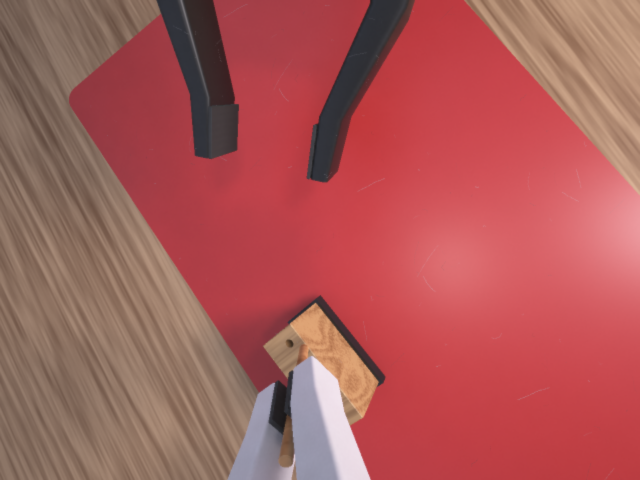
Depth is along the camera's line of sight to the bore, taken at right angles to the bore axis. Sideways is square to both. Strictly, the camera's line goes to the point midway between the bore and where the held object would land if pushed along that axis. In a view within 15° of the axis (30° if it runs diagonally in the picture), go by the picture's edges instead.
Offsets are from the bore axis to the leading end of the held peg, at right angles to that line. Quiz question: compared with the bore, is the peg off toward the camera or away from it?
Toward it
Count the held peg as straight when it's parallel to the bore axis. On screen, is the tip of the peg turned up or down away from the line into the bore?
up
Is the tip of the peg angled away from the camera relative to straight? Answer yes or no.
yes
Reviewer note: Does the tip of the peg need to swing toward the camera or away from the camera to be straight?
The tip needs to swing 13° toward the camera.
